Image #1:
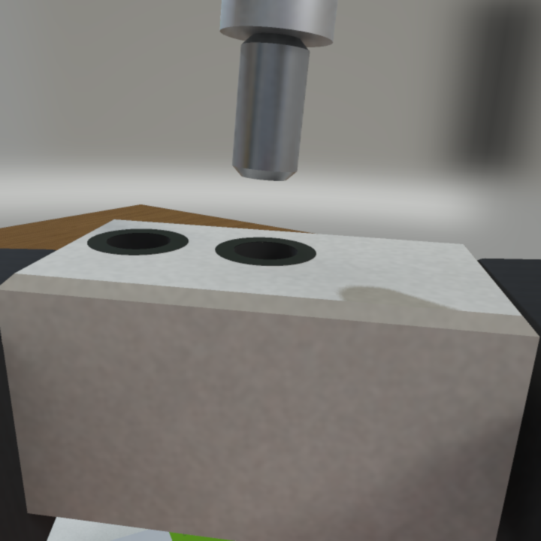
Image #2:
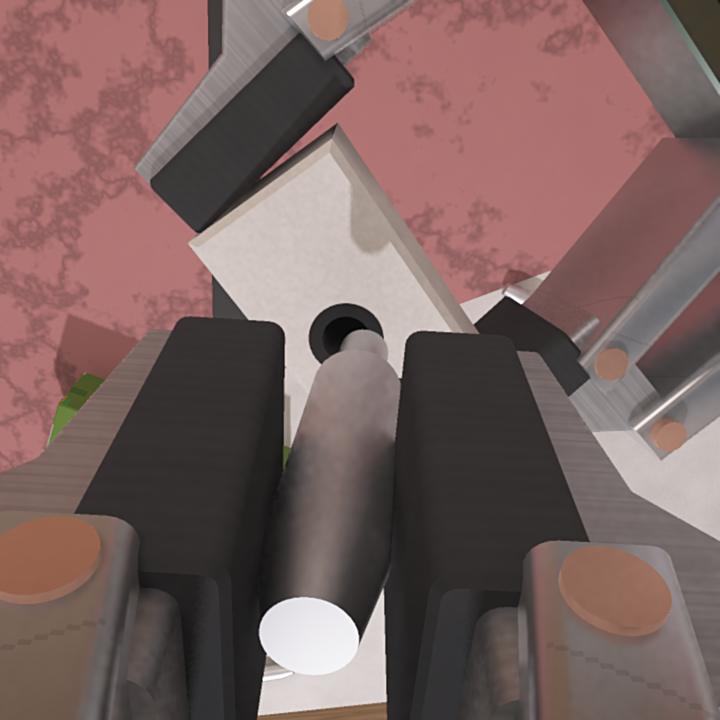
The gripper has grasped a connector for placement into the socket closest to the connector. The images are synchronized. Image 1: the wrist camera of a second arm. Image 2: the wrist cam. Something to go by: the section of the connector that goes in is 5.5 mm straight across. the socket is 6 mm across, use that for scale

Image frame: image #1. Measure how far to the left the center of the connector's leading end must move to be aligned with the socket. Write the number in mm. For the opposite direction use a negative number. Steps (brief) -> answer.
Tip at (263, 177), socket at (265, 250)
Gap along the axis ≈ 7.1 mm
Pushed straight in, it lands at (260, 258)
Its miss has a component of 4.7 px to the left
Scale that way ≈ 11.03 px/mm
Offset = 4.7 / 11.03 = 0.4 mm
Answer: -0.4
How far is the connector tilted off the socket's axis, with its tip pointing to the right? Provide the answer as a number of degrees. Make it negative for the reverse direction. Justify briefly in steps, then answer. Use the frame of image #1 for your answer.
Tip at (263, 177)
10 mm back along its center line: (275, 51)
If it were straight, that would be at (268, 49)
The difference has a component of 6.7 px to the right
At about 12.69 px/mm, that's 6.7 / 12.69 = 0.5 mm
Its rear end leans asin(0.5 / 10) = 3° that way, so its tip points to the left
Answer: -3
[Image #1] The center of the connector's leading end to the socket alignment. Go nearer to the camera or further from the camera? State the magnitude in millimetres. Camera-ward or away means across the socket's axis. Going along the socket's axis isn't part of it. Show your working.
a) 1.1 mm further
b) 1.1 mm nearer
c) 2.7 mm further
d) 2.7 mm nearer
Image #1: tip at (263, 177), socket at (265, 250)
Image #2: tip at (364, 349), socket at (346, 338)
Let g be the gap along the axis, d the offset away from image #1's camera, and s the offset to the right in image #1
s ≈ -0.4 mm
In image #1 it looks 6.1 mm out along the axis: 0.96 g + 0.28 d = 6.1
In image #2 it looks 2.2 mm across the axis (right is positive): -0.7 d - 0.71 s = 2.2
Solving: g = 7.2 mm, d = -2.7 mm
Answer: c
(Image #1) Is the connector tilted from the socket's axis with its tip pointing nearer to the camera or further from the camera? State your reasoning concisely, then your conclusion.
If it were straight, the connector would be seen about 82° from end-on
It's seen about 85° from end-on
Its rear end leans 85 - 82 = 3° further from the camera, so its tip points nearer to the camera
Answer: Nearer
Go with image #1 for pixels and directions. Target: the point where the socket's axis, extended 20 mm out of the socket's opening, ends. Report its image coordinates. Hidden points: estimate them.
(275, 14)
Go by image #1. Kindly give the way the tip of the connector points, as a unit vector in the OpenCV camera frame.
[-0.09, 0.96, 0.26]
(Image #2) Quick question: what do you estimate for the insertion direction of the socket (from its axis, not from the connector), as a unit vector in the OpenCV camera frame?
[0.00, -0.39, 0.92]
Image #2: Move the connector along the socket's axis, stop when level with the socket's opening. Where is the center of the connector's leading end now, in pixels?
(364, 327)
